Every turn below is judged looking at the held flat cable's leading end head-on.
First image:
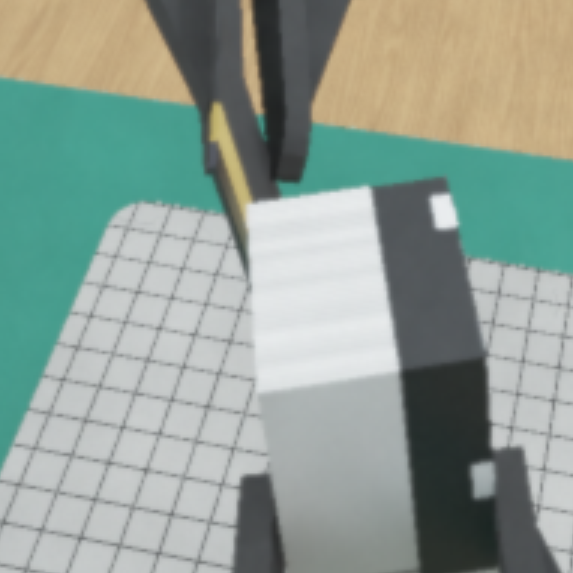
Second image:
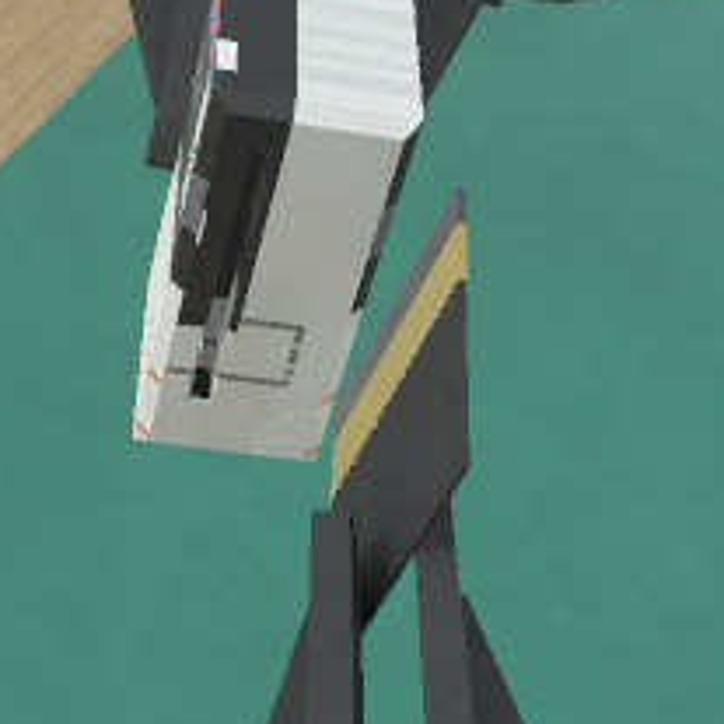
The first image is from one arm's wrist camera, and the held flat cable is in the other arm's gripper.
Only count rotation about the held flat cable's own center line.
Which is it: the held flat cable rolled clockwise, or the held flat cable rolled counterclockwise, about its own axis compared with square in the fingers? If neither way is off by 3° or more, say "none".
counterclockwise
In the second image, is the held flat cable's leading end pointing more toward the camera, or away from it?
away
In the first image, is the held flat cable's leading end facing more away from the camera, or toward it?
toward
